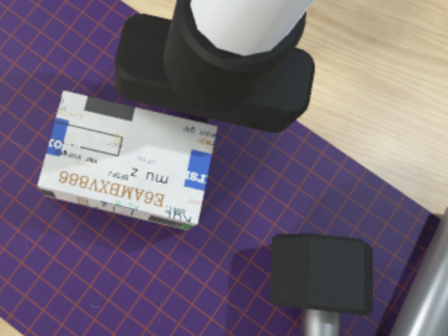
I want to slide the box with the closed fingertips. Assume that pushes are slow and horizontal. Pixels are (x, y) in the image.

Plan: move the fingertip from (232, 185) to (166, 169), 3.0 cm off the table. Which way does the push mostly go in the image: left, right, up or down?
left

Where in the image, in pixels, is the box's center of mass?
(127, 162)

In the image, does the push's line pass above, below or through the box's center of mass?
Through it

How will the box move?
It slides along with almost no turn.
